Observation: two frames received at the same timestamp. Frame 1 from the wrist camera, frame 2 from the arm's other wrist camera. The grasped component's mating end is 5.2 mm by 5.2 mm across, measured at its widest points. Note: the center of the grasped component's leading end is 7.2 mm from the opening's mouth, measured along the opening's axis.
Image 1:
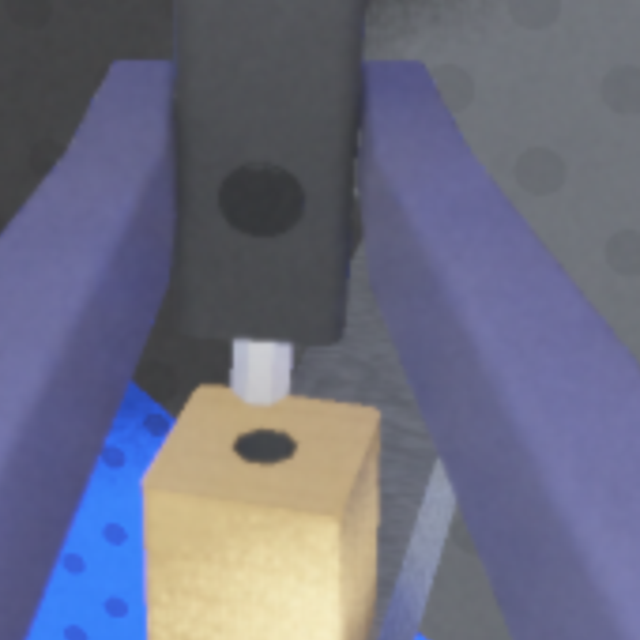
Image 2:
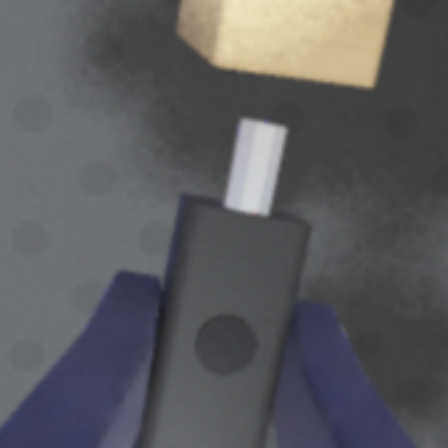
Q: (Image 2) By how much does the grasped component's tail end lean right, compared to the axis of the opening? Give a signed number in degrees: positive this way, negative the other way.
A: -1

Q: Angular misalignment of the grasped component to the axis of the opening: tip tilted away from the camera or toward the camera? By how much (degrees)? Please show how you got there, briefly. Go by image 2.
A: Tip at (263, 122)
30 mm back along its center line: (211, 371)
If it were straight, that would be at (217, 358)
The difference has a component of 18.0 px toward the camera
At about 3.29 px/mm, that's 18.0 / 3.29 = 5.5 mm
Its tail end leans asin(5.5 / 30) = 11° that way, so its tip points away from the camera
Answer: Away, 11°

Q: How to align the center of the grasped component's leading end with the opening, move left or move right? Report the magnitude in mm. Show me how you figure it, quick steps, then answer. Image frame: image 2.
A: Tip at (263, 122), opening at (272, 58)
Gap along the axis ≈ 7.2 mm
Pushed straight in, it lands at (275, 60)
Its miss has a component of 3.5 px right
Scale that way ≈ 8.85 px/mm
Offset = 3.5 / 8.85 = 0.4 mm
Answer: Left, 0.4 mm
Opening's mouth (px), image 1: (264, 446)
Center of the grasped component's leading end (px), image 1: (261, 386)
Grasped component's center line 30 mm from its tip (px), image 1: (269, 109)
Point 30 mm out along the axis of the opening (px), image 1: (264, 152)
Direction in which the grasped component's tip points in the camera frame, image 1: [-0.04, 0.84, 0.54]
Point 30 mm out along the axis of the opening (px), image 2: (225, 301)
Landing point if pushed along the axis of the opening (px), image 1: (261, 453)

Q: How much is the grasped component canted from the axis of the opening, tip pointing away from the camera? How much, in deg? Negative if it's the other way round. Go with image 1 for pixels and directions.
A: +10

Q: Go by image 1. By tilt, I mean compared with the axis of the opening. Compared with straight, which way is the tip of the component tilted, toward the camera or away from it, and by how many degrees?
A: Away from the camera, 10°
